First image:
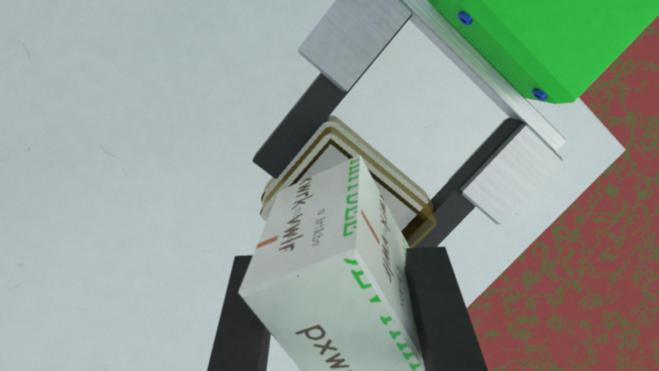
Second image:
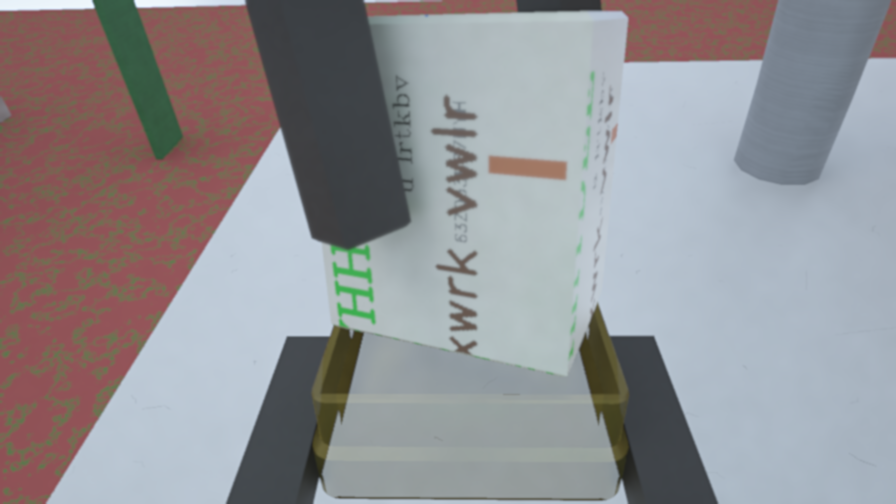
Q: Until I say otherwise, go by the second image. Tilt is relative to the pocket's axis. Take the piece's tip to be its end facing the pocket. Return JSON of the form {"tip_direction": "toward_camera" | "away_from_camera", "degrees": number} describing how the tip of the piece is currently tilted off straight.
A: {"tip_direction": "toward_camera", "degrees": 8}
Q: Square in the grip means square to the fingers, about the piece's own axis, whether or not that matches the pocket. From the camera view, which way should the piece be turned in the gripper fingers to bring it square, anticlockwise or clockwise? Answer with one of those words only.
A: clockwise
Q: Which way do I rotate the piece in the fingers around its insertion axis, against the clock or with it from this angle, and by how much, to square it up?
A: With the clock, 25°
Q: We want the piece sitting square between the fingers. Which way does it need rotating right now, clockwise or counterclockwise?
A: It needs rotating clockwise, by 25°.
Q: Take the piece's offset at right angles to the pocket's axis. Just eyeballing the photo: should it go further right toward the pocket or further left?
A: It should go further left.
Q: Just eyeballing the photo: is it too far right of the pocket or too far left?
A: It's too far right.
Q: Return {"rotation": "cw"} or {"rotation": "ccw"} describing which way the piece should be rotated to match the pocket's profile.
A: {"rotation": "ccw"}
